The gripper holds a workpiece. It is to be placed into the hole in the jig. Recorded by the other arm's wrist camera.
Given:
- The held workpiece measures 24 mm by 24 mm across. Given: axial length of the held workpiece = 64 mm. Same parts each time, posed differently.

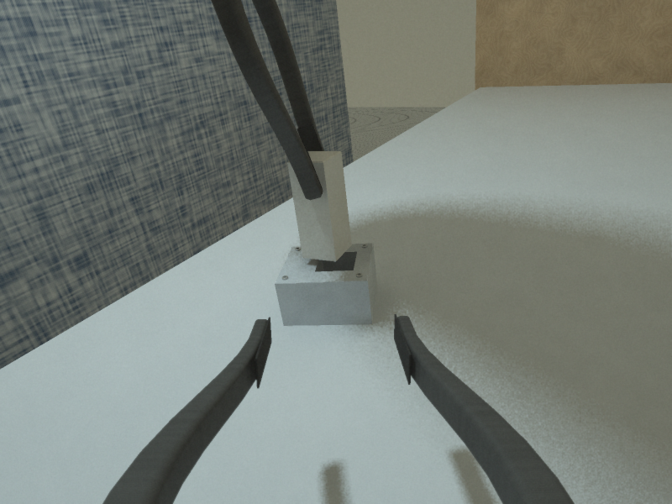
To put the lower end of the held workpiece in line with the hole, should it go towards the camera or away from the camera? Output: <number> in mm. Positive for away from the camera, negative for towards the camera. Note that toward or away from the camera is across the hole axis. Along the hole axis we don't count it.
-5.2

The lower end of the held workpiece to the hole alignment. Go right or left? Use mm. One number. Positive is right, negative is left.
4.8

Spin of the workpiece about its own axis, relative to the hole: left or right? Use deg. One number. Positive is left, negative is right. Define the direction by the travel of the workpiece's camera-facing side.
18
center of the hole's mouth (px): (336, 261)
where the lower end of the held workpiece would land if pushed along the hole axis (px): (328, 258)
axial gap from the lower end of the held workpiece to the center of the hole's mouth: 4.8 mm

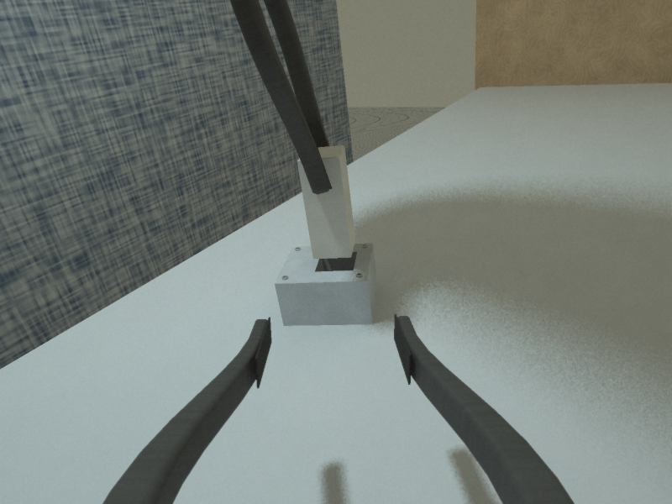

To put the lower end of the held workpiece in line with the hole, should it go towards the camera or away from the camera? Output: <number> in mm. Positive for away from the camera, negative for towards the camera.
0.0

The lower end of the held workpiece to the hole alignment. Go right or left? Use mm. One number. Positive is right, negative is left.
0.0

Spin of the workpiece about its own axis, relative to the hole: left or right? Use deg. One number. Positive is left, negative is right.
0
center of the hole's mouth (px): (336, 261)
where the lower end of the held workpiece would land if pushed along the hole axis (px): (336, 261)
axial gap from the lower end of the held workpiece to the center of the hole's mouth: 8.6 mm

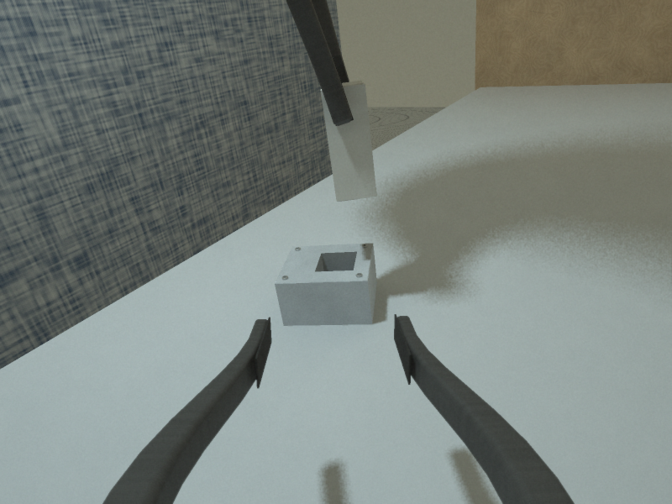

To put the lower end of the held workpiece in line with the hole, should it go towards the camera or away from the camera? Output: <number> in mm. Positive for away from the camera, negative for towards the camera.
-3.8

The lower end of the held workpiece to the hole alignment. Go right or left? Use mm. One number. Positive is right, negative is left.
-17.2

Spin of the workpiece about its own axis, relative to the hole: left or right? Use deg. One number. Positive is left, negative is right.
-9
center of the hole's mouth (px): (336, 261)
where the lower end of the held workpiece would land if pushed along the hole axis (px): (362, 255)
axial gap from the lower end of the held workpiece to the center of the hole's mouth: 43.0 mm

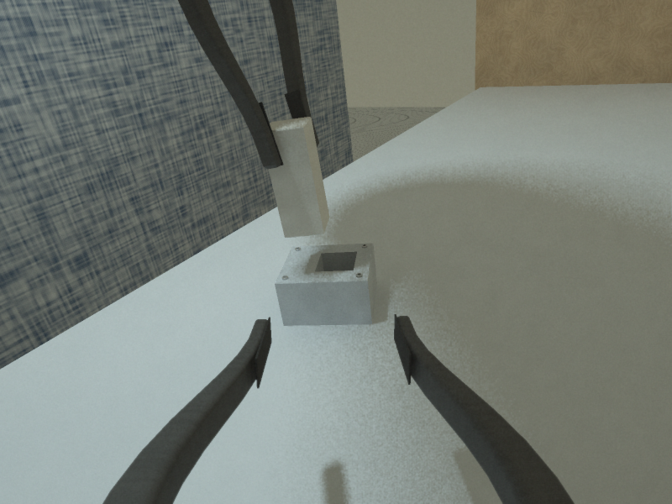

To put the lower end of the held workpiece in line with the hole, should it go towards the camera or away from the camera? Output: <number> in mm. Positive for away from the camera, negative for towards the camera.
3.3

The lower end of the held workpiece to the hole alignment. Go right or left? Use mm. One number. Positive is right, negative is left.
14.6

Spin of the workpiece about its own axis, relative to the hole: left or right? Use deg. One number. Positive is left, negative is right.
-1
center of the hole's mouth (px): (336, 261)
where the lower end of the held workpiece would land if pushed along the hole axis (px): (314, 267)
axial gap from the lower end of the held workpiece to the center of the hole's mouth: 27.8 mm

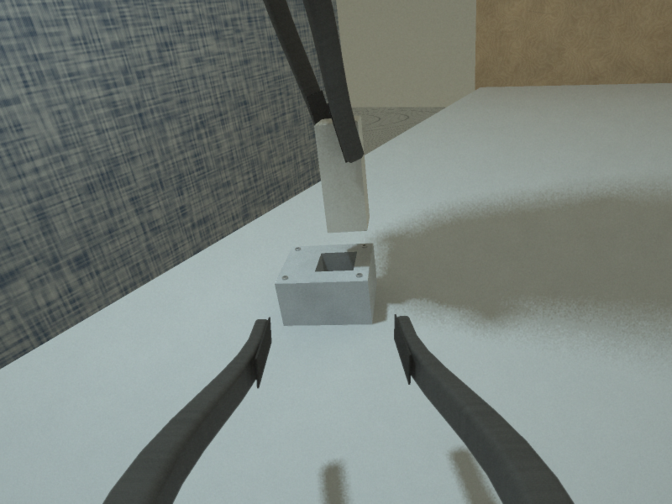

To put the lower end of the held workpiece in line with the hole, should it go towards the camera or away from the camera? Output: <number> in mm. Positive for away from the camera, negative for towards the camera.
2.2

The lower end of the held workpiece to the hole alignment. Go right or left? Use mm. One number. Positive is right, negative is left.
-10.9

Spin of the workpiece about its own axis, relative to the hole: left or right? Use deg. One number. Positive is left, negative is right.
-1
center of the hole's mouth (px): (336, 261)
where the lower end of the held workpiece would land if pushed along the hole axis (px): (353, 260)
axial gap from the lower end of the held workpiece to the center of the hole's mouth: 25.0 mm

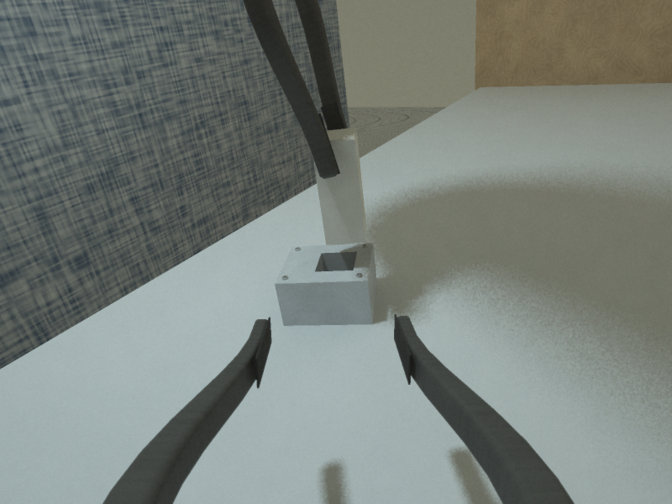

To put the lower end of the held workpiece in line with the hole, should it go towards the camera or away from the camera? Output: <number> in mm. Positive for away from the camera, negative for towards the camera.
1.8

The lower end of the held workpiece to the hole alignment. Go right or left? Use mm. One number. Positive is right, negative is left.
-8.7

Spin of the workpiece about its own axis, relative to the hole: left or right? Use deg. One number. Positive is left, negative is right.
-4
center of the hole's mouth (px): (336, 261)
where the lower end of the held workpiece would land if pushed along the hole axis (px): (350, 261)
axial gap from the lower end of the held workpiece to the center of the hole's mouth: 18.2 mm

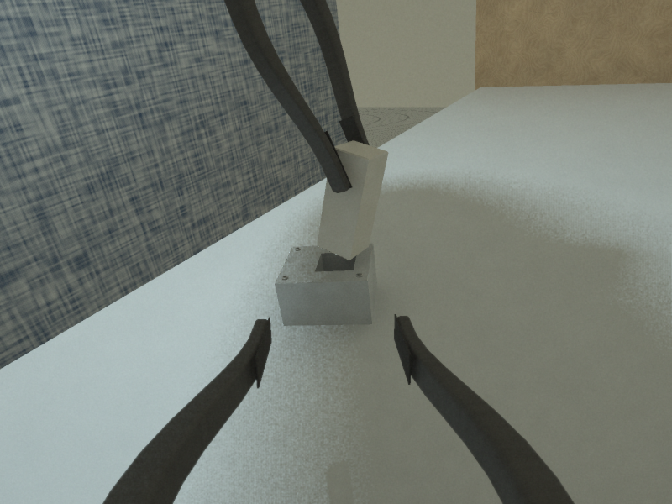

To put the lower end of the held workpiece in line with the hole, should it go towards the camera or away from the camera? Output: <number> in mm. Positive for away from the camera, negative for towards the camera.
3.5

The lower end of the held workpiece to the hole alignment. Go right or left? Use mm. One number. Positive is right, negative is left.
-5.3

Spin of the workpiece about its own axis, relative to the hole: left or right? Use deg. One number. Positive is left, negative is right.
24
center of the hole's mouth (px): (336, 261)
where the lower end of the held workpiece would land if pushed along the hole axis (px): (345, 262)
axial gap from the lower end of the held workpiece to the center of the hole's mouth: 11.4 mm

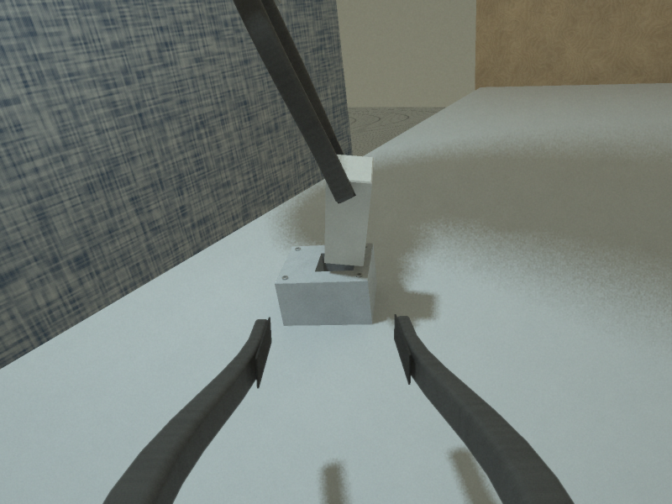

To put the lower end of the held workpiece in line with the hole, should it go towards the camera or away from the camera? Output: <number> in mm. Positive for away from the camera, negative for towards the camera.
4.6

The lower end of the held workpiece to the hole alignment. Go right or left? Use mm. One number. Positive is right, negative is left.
-6.4

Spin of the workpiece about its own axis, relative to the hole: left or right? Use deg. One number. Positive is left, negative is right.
-2
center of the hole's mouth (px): (336, 261)
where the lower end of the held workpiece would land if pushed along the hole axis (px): (346, 263)
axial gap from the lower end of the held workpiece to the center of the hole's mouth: 8.6 mm
